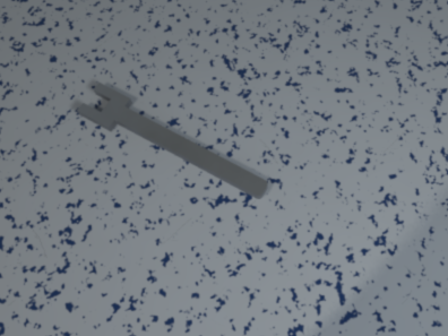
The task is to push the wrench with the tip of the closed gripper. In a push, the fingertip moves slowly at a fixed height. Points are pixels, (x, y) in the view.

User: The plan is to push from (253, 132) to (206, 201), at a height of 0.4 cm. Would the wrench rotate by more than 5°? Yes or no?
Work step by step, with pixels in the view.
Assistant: In the view, it goes mostly down.
The center of mass is at (165, 138).
The push's line passes right of the center of mass.
Pushing down, right of the center of mass, turns it clockwise.
Answer: Yes
